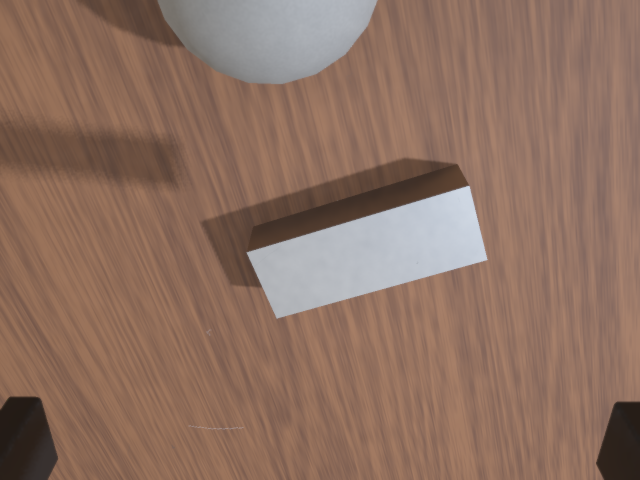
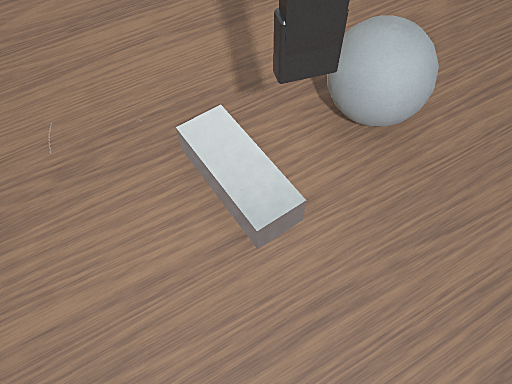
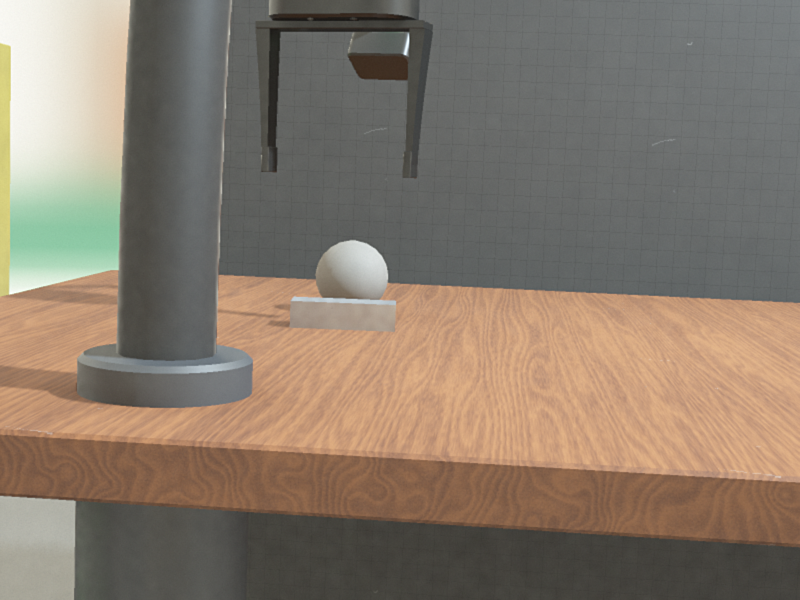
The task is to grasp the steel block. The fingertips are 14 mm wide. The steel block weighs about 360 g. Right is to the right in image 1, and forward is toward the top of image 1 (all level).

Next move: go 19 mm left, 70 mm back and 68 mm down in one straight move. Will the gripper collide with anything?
No.
